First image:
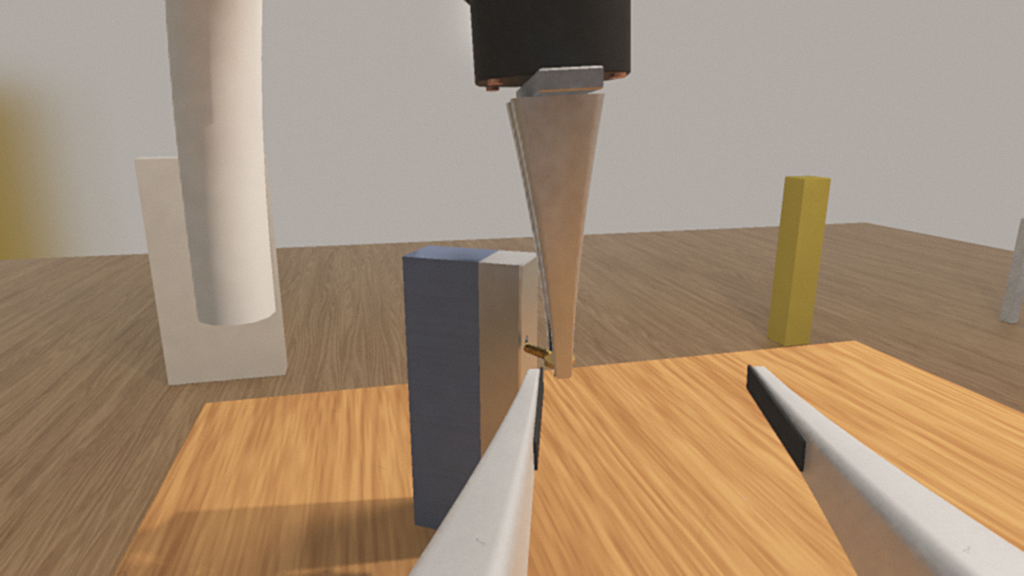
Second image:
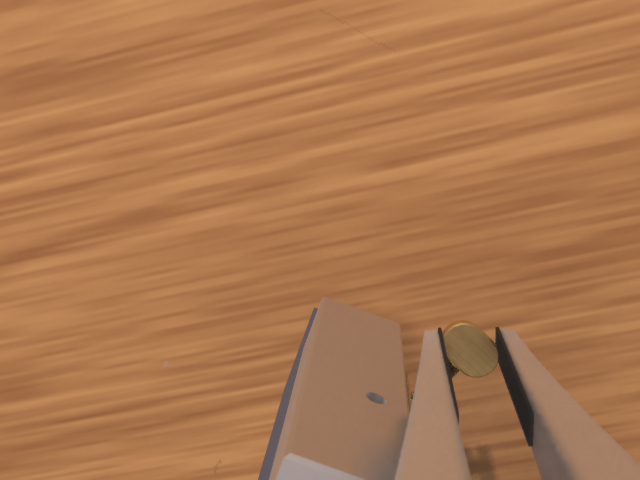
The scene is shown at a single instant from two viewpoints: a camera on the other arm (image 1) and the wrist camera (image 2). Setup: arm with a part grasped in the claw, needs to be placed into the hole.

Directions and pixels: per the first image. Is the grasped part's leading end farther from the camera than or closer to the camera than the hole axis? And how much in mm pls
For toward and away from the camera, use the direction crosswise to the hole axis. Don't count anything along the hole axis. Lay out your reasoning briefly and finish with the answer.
The first image: leading end at (526, 347), hole at (526, 341)
The second image: leading end at (414, 401), hole at (375, 398)
Let g be the gap along the axis, d the offset away from the first image's camera, and s the offset downward in the first image
s ≈ 2.5 mm
In the first image it looks 0.3 mm out along the axis: 0.96 g + 0.27 d = 0.3
In the second image it looks 8.0 mm across the axis (right is positive): -0.98 d + 0.2 s = 8.0
Solving: g = 2.5 mm, d = -7.7 mm
Final answer: closer, 7.7 mm
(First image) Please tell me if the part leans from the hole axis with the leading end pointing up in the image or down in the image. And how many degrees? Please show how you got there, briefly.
Leading end at (526, 347)
10 mm back along its center line: (546, 354)
If it were straight, that would be at (550, 350)
The difference has a component of 5.1 px down in the image
At about 2.57 px/mm, that's 5.1 / 2.57 = 2.0 mm
Its back end leans asin(2.0 / 10) = 12° that way, so its leading end points up in the image
Final answer: up, 12°
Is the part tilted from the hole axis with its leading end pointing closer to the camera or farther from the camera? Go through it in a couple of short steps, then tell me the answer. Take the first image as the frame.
If it were straight, the part would be seen about 74° from end-on
It's seen about 54° from end-on
Its back end leans 74 - 54 = 20° closer to the camera, so its leading end points farther from the camera
Final answer: farther
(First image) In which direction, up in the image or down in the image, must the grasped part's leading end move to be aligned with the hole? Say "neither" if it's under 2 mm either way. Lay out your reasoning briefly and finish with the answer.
Leading end at (526, 347), hole at (526, 341)
Gap along the axis ≈ 2.5 mm
Pushed straight in, it lands at (520, 346)
Its miss has a component of 6.2 px down in the image
Scale that way ≈ 2.47 px/mm
Offset = 6.2 / 2.47 = 2.5 mm
Final answer: up
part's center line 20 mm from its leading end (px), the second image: (480, 338)
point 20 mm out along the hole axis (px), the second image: (408, 317)
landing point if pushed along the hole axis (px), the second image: (410, 411)
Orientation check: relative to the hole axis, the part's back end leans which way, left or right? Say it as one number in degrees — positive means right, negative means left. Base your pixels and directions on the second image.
22
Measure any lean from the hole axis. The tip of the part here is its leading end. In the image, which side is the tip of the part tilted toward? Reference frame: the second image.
Left
